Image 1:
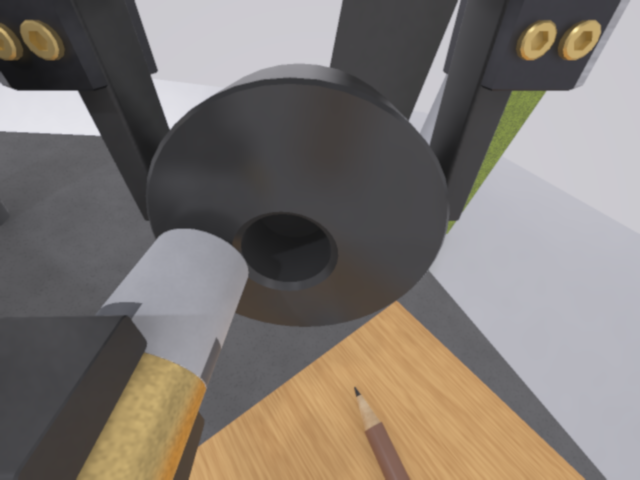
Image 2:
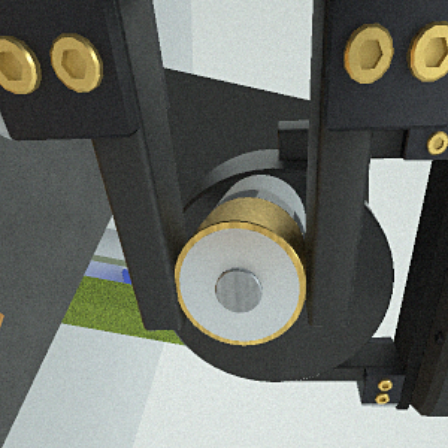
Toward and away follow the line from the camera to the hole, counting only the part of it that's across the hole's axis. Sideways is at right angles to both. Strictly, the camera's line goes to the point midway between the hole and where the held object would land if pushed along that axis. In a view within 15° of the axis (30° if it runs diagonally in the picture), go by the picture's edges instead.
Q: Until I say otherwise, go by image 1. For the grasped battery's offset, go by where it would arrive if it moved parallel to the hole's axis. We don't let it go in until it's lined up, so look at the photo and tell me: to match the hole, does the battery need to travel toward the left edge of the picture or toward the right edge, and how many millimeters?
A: Toward the right edge, 21.5 mm
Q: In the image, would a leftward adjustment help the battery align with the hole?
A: No
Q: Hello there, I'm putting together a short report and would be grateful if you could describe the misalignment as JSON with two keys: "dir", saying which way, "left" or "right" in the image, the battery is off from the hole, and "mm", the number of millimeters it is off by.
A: {"dir": "left", "mm": 21.5}
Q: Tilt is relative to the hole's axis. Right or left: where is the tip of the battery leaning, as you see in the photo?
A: right
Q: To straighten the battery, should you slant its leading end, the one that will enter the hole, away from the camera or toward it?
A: away
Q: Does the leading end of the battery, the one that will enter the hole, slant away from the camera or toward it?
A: toward
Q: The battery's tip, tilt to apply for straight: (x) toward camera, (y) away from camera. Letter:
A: y
